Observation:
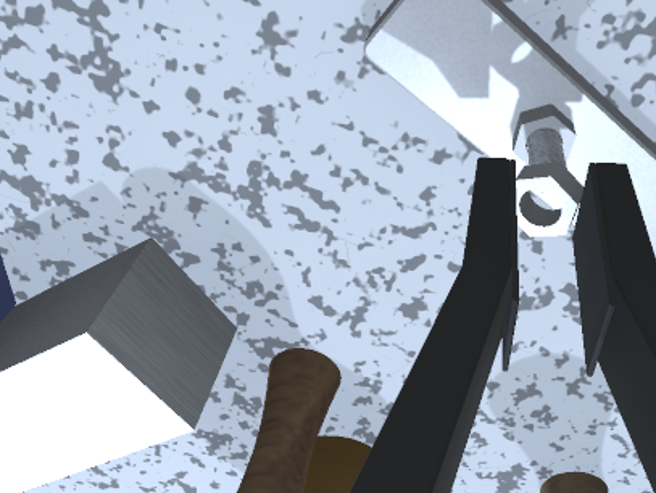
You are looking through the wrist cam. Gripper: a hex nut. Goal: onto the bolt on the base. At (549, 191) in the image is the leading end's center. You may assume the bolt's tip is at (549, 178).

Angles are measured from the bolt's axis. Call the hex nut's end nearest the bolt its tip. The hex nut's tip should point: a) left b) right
a
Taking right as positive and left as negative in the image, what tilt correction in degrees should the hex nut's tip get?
-19°
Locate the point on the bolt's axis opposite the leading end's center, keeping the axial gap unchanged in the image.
(552, 199)
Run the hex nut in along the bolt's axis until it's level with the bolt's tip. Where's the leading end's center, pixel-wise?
(546, 170)
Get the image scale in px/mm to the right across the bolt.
4.8
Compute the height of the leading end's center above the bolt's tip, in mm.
8.3
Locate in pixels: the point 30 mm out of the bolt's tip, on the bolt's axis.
(562, 264)
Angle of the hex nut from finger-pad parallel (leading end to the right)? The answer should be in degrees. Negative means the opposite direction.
20
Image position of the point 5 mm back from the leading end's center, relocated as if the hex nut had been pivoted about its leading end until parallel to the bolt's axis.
(551, 205)
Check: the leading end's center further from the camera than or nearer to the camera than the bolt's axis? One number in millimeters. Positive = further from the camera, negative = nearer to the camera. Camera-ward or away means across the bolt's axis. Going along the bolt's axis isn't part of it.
-2.0
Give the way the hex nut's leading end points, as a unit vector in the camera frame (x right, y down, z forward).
[0.41, -0.52, 0.75]
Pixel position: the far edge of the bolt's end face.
(551, 193)
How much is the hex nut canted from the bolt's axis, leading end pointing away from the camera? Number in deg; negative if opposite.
6
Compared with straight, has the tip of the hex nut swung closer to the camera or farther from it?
farther
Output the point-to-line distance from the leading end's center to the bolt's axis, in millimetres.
2.0
